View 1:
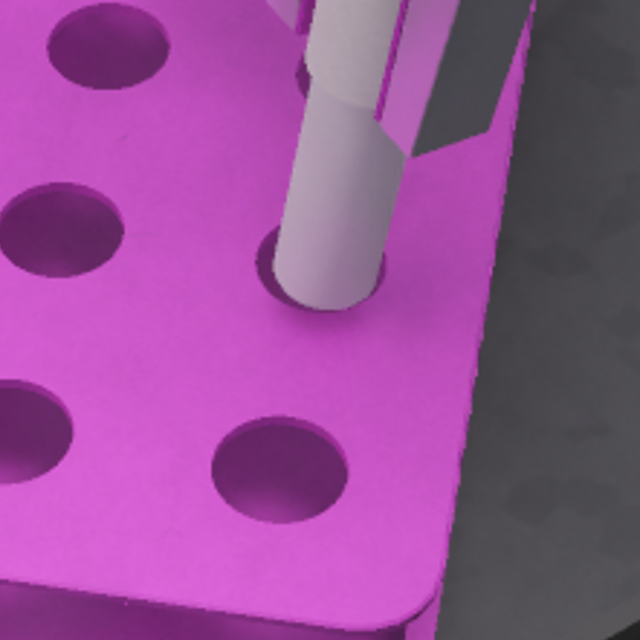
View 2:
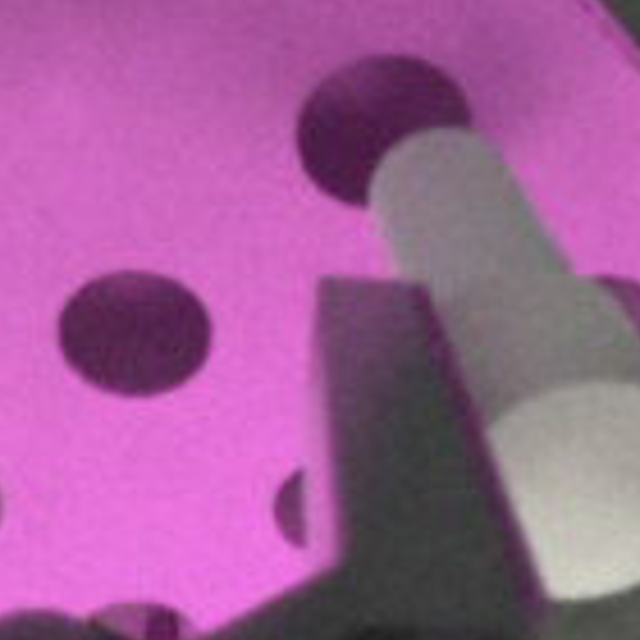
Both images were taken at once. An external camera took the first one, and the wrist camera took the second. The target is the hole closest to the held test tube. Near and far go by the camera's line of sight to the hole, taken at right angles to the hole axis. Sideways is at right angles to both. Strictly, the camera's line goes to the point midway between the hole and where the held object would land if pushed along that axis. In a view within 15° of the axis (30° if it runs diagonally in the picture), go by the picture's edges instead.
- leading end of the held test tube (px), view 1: (323, 276)

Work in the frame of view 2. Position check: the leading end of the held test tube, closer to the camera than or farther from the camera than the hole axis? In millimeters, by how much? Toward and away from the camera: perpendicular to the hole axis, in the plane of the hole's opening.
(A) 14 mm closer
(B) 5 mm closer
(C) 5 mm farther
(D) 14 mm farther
C
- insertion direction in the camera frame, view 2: [0.04, -0.54, 0.84]
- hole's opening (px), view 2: (382, 134)
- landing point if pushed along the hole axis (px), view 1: (321, 299)
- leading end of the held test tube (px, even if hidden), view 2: (437, 189)
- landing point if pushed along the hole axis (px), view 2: (431, 168)
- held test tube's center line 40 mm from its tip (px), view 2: (557, 436)
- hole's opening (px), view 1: (321, 263)
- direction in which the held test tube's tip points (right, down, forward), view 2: [0.03, -0.43, 0.90]
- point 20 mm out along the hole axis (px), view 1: (330, 141)
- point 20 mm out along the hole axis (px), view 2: (414, 255)

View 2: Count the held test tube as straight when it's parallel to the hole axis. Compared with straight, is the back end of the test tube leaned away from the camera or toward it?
Toward the camera

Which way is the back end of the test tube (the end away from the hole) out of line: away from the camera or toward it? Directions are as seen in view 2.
Toward it
